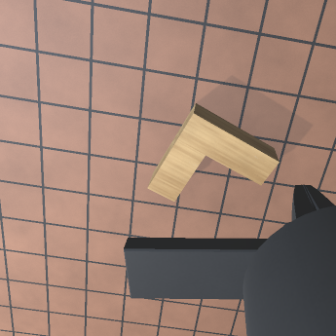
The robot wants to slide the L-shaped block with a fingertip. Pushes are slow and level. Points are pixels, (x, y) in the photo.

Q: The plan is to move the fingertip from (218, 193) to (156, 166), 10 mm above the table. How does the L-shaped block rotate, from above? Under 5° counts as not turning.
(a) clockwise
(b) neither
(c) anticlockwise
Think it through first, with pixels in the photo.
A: In the photo, it goes mostly left.
The center of mass is at (207, 152).
The push's line passes below the center of mass.
Pushing left, below the center of mass, turns it clockwise.
Answer: a
